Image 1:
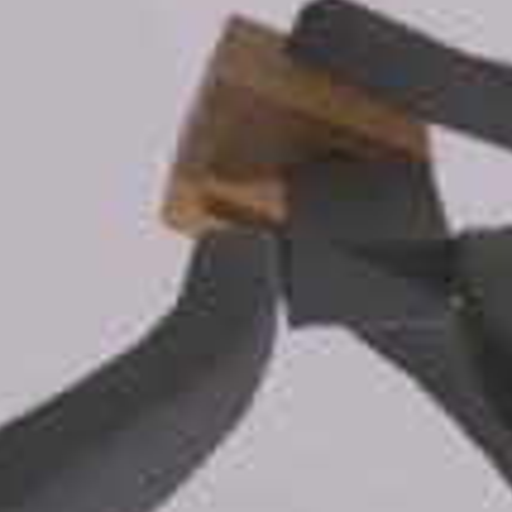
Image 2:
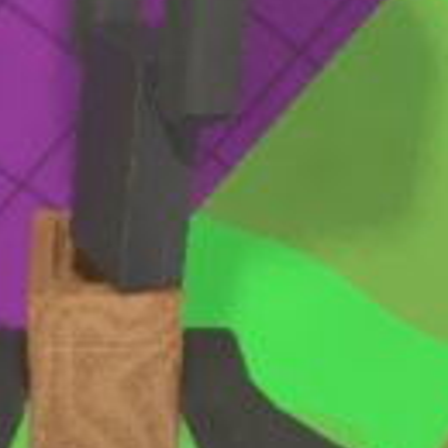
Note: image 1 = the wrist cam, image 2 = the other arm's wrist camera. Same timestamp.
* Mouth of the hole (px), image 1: (297, 191)
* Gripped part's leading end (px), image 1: (356, 196)
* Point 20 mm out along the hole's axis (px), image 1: (294, 273)
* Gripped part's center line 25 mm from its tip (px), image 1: (370, 282)
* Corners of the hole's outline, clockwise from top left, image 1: (233, 109), (404, 174), (360, 272), (191, 209)
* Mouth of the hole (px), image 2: (103, 249)
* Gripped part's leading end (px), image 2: (123, 261)
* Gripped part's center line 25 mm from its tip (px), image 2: (144, 46)
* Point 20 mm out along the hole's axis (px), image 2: (104, 84)
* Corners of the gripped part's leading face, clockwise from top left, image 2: (67, 239), (127, 232), (184, 286), (119, 294)
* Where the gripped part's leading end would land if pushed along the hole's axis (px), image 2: (123, 269)
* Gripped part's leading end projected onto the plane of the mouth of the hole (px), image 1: (356, 192)
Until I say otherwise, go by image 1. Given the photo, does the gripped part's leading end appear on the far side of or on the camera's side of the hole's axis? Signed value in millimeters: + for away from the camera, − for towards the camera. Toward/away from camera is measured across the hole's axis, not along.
0.1
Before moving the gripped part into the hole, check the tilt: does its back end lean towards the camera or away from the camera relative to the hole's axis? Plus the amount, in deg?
Towards, 4°
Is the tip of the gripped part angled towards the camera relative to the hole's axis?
No
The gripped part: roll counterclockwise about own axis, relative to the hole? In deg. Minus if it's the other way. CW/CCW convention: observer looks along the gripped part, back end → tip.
23
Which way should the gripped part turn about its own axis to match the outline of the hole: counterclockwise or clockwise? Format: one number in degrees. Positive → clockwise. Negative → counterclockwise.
23
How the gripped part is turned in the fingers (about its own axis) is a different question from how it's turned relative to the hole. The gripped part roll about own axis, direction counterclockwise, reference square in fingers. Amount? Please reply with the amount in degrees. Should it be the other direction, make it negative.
0
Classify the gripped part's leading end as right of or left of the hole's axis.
Right
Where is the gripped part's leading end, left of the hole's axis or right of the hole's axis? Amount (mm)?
Right, 5.9 mm
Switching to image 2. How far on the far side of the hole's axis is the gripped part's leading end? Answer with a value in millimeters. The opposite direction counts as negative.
-5.5
